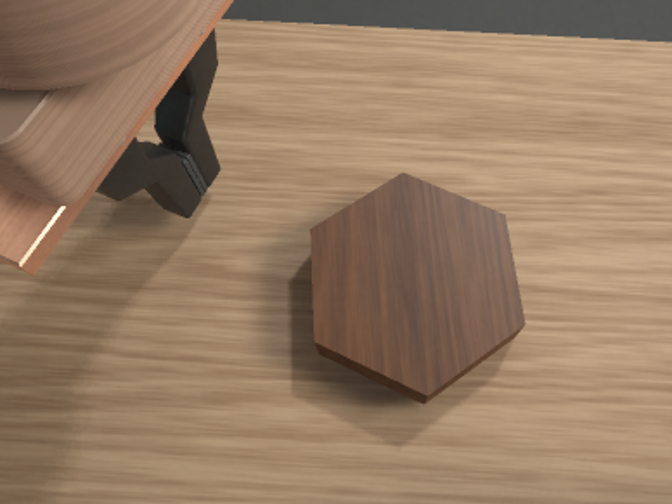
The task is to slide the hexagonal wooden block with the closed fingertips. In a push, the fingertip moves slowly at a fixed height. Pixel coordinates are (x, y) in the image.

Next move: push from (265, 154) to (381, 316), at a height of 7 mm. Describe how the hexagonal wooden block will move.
It slides, and turns counterclockwise by about 35° (seen from above).
